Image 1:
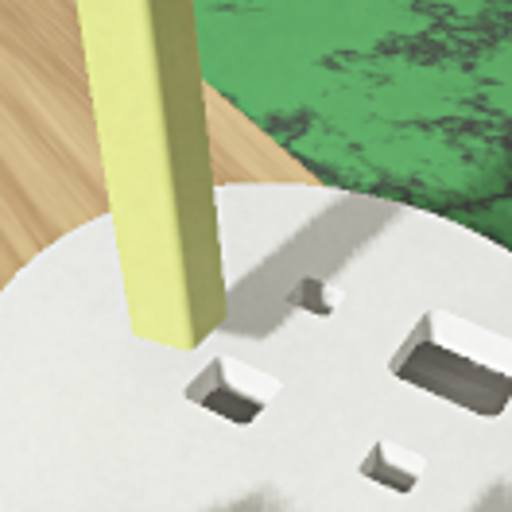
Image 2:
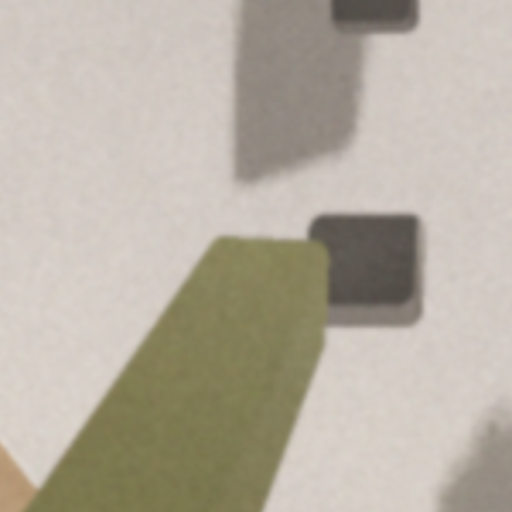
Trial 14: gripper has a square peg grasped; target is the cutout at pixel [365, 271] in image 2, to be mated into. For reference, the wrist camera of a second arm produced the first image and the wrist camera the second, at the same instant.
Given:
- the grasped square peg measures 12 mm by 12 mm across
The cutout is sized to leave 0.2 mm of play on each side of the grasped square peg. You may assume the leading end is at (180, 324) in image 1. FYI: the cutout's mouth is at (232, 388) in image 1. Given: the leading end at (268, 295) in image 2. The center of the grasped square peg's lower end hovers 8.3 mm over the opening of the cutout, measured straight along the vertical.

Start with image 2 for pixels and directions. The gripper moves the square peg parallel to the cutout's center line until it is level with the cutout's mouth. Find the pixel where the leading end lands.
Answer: (265, 271)
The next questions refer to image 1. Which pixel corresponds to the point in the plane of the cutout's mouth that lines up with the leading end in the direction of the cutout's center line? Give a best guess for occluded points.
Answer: (177, 362)
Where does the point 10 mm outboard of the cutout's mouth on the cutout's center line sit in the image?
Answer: (237, 342)
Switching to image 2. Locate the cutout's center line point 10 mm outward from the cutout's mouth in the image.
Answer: (375, 300)
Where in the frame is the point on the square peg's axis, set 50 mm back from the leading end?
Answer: (161, 500)
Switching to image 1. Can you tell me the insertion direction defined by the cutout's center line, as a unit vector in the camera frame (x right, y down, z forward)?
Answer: [-0.05, 0.77, 0.64]
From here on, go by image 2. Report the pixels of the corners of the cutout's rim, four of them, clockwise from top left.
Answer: (307, 213), (428, 213), (422, 328), (304, 328)
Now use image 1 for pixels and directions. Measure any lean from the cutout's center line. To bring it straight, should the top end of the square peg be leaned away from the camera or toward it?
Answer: Lean it 5.2 degrees toward the camera.
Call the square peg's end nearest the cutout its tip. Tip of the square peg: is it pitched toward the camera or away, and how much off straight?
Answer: Toward, 5.2°
